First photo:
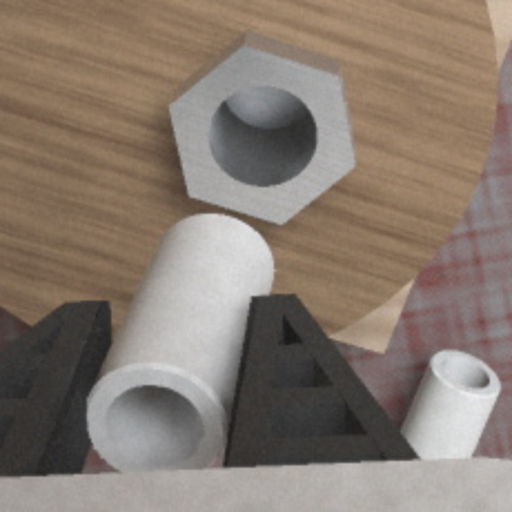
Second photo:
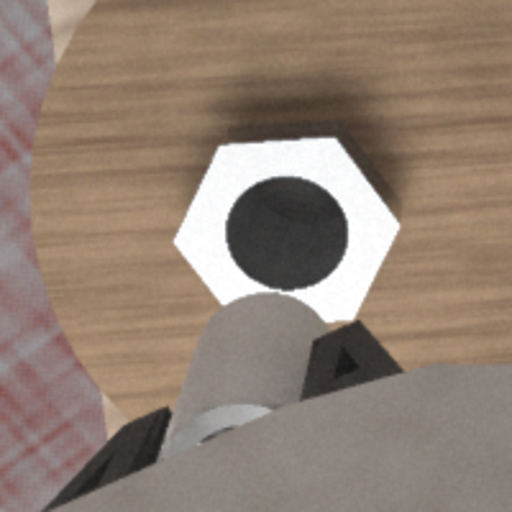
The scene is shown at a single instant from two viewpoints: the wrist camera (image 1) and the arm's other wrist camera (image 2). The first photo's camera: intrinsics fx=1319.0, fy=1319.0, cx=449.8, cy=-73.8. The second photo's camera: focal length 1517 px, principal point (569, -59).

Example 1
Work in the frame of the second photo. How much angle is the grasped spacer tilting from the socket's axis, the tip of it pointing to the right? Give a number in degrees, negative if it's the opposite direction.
-2

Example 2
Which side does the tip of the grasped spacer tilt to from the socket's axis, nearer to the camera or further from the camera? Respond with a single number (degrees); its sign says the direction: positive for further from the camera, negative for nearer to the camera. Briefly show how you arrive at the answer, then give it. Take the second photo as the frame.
If it were straight, the grasped spacer would be seen about 29° from end-on
It's seen about 21° from end-on
Its rear end leans 29 - 21 = 8° nearer to the camera, so its tip points further from the camera
So: 8

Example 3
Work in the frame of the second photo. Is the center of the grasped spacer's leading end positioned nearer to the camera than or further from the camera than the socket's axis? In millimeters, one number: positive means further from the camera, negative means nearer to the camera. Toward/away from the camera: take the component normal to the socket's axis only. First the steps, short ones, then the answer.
The second photo: tip at (265, 358), socket at (287, 233)
The first photo: tip at (214, 266), socket at (263, 136)
Let g be the gap along the axis, d the offset away from the second photo's camera, and s the offset to the right in the second photo
s ≈ 1.7 mm
In the second photo it looks 10.3 mm out along the axis: 0.41 g + 0.91 d - 0.01 s = 10.3
In the first photo it looks 12.9 mm out along the axis: 0.39 g - 0.77 d - 0.51 s = 12.9
Solving: g = 30.5 mm, d = -2.4 mm
So: -2.4
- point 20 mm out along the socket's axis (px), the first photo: (251, 212)
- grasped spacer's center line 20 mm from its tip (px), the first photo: (163, 401)
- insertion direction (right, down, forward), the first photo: [-0.08, -0.24, 0.97]
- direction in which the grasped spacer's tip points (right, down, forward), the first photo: [0.04, -0.31, 0.95]
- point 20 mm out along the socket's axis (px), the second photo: (257, 321)
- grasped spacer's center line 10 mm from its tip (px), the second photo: (255, 405)
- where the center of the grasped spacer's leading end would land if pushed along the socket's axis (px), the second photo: (310, 217)
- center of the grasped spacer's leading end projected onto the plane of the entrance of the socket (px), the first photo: (238, 142)

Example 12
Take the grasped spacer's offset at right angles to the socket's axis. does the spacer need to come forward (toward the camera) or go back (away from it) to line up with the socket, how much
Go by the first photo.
forward, 1.1 mm

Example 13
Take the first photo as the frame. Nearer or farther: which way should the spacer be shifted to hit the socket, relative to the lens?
Nearer
